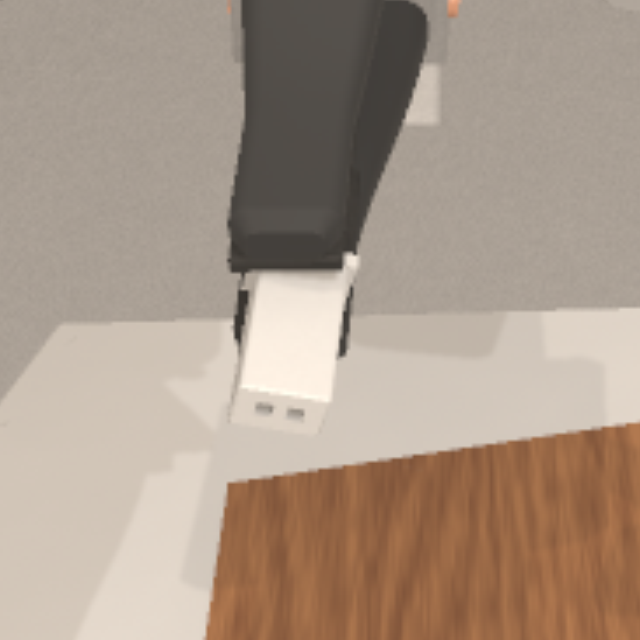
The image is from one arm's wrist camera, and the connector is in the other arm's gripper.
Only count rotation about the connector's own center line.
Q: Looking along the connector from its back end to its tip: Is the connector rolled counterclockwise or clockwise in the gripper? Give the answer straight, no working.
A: Counterclockwise

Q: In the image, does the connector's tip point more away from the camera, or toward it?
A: Toward
